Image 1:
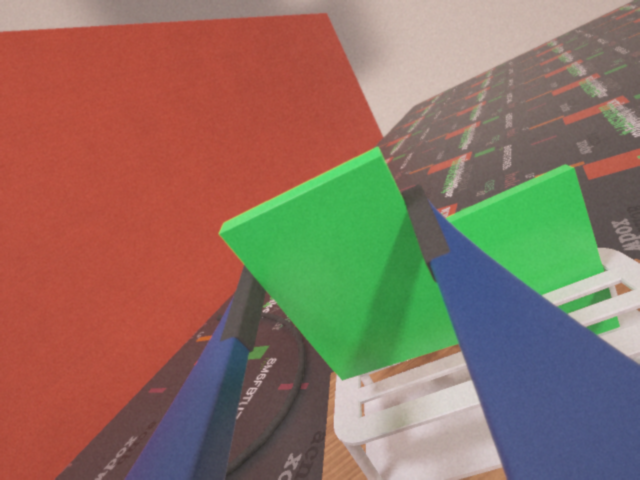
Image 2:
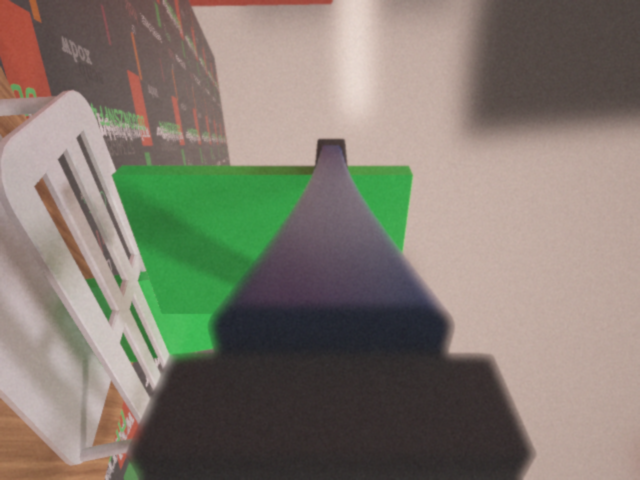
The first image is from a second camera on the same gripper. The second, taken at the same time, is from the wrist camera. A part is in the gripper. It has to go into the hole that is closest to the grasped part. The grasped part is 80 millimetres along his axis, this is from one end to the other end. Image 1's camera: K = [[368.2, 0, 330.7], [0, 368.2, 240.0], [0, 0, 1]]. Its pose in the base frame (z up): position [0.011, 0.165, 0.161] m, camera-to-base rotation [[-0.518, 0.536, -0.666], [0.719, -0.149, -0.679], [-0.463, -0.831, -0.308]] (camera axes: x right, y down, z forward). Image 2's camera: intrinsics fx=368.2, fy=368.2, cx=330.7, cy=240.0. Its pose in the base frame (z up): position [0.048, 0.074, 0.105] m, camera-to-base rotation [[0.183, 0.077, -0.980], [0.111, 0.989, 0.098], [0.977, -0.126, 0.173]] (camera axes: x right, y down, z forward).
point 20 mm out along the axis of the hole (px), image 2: (154, 250)
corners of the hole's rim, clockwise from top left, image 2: (48, 172), (118, 310), (112, 328), (35, 187)
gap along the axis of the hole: 0.017 m
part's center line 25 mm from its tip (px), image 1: (375, 315)
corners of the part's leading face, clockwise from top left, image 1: (341, 368), (463, 328), (468, 340), (342, 381)
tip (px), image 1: (401, 355)
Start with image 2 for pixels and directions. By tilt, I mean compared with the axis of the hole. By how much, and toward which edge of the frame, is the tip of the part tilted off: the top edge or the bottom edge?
7.0° toward the top edge
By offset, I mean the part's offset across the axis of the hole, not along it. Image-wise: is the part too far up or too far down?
Too far up
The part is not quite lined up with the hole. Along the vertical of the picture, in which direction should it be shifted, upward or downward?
Downward
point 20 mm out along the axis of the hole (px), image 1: (399, 350)
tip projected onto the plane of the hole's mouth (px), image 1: (417, 385)
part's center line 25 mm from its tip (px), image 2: (223, 247)
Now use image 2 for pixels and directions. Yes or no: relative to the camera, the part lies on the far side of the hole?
Yes
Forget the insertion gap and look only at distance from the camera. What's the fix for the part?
Move it toward the camera.
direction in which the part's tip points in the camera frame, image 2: [-1.00, 0.00, 0.00]
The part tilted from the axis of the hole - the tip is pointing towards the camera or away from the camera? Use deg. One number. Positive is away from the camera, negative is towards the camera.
10.2
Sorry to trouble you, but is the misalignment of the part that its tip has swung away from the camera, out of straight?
Yes
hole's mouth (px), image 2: (84, 259)
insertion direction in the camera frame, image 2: [-0.98, 0.13, -0.17]
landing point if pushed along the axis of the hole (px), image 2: (84, 254)
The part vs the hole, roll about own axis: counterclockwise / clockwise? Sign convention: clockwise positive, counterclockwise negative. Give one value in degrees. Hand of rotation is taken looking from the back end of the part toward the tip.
2.8
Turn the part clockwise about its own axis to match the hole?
no
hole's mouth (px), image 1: (420, 387)
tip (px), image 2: (143, 247)
